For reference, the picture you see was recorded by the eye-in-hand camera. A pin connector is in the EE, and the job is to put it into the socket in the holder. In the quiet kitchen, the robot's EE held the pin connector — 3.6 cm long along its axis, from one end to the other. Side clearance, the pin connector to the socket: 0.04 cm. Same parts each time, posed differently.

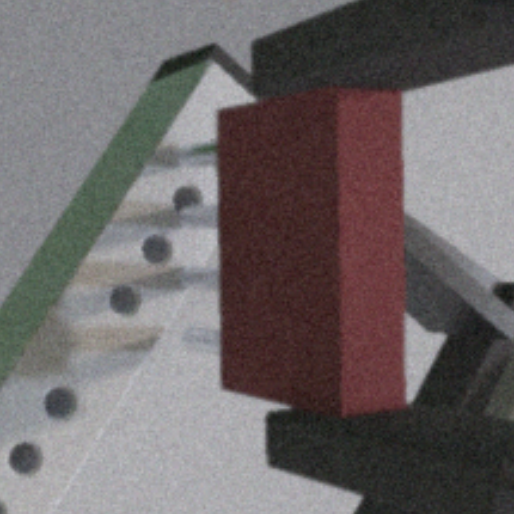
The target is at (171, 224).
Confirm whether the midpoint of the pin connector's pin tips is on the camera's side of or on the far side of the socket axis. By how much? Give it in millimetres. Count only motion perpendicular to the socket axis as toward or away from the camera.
Far side, 2.0 mm

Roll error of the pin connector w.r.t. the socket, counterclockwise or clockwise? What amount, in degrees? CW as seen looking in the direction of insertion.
Counterclockwise, 37°

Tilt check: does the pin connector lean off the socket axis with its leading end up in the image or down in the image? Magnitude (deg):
Up, 2°

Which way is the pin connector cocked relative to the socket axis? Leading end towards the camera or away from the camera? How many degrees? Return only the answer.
Towards, 3°
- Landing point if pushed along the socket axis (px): (187, 247)

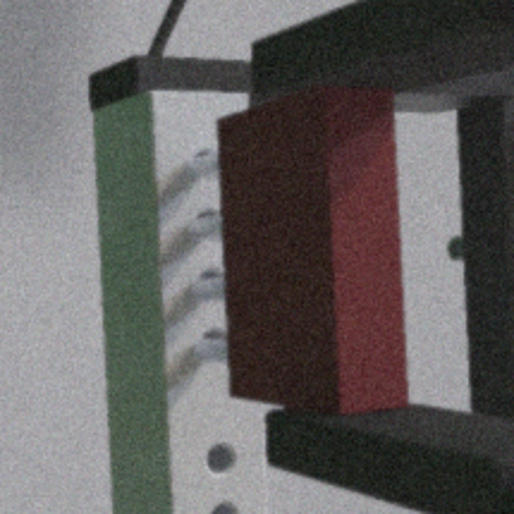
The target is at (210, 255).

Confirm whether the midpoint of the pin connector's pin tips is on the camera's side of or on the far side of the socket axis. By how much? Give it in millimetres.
Camera's side, 1.9 mm

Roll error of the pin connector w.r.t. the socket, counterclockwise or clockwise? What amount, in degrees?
Clockwise, 1°

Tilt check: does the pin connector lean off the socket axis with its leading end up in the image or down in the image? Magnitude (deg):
Down, 1°

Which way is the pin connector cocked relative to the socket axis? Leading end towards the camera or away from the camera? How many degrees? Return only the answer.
Away, 1°
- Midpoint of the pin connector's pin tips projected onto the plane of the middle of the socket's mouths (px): (198, 260)

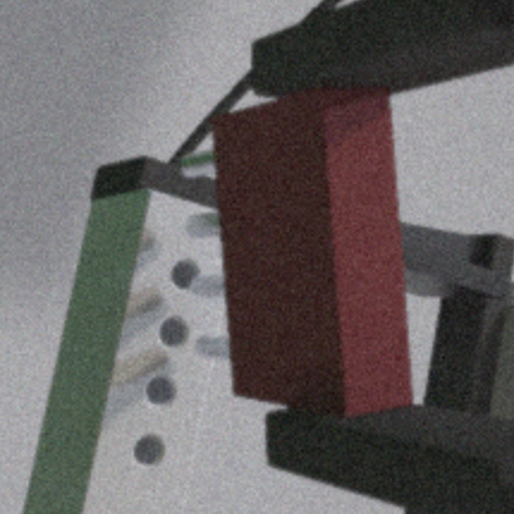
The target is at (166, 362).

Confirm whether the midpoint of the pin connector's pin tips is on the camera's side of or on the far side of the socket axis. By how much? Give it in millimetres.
Far side, 2.3 mm

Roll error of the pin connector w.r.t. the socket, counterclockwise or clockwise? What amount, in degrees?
Counterclockwise, 19°

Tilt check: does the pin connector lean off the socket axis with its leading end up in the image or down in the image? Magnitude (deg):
Up, 1°

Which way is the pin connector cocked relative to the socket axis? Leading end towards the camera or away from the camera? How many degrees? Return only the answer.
Away, 1°
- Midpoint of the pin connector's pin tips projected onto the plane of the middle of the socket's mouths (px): (185, 257)

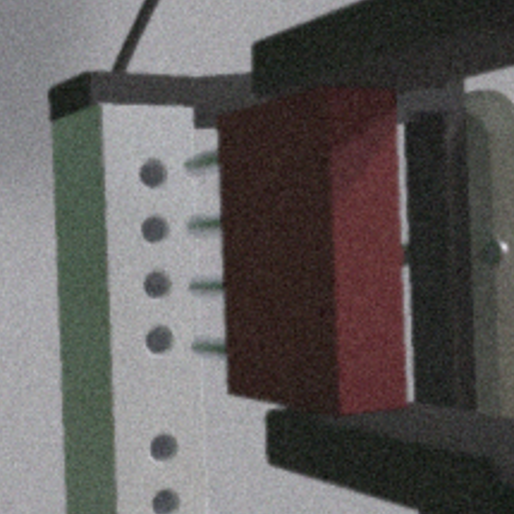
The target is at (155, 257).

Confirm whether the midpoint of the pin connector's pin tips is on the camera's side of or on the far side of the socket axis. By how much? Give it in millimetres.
0.0 mm

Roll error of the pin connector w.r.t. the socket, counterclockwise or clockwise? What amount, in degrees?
0°

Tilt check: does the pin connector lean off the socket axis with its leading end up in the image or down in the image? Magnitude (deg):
0°

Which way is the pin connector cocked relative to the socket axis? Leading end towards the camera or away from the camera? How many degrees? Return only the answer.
0°
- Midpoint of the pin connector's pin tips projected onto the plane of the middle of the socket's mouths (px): (155, 257)

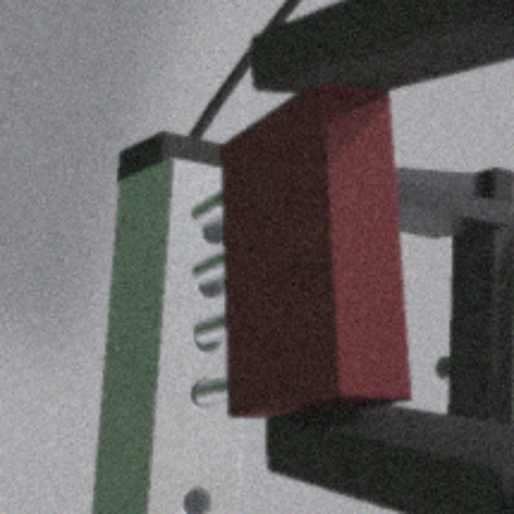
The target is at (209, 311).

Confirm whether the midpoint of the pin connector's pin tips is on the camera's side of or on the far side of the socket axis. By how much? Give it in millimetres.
Camera's side, 7.7 mm

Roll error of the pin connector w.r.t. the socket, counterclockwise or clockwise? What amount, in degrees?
Counterclockwise, 2°

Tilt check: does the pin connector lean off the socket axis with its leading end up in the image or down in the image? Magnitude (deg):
Down, 7°
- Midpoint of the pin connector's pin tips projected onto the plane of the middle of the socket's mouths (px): (161, 308)

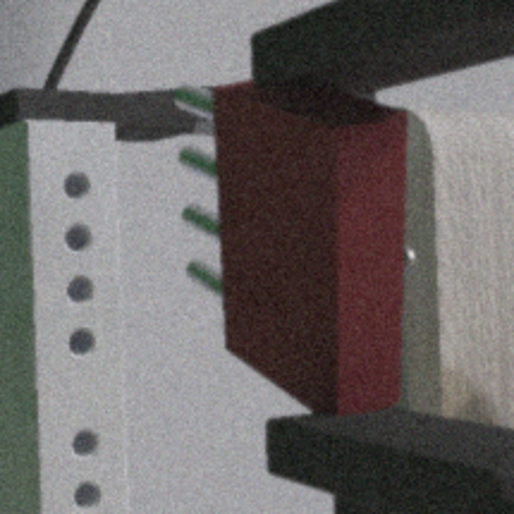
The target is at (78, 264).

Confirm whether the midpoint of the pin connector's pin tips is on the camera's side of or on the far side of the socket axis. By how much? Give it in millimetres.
Far side, 4.2 mm

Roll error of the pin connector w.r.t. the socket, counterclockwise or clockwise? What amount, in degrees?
Counterclockwise, 13°

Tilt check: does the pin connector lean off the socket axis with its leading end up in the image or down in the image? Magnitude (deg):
Up, 20°
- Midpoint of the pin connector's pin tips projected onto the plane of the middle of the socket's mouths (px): (97, 200)

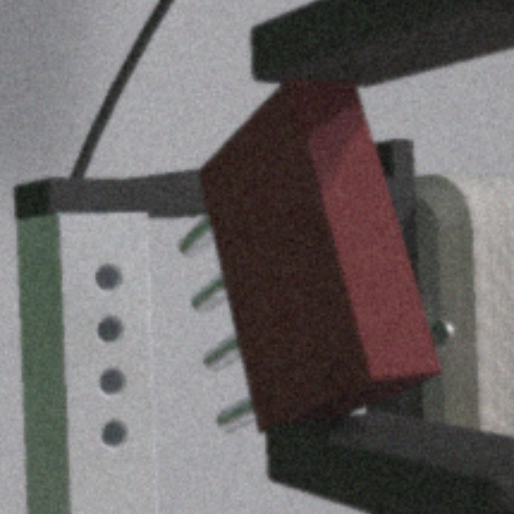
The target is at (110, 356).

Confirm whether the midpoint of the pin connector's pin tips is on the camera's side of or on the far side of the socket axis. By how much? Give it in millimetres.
Far side, 1.6 mm

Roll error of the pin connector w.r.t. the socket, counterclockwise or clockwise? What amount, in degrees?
0°

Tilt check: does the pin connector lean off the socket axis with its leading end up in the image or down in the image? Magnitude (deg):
Down, 21°

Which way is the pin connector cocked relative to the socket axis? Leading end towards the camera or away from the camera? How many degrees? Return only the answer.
Away, 4°
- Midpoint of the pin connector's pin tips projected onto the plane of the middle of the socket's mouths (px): (125, 323)
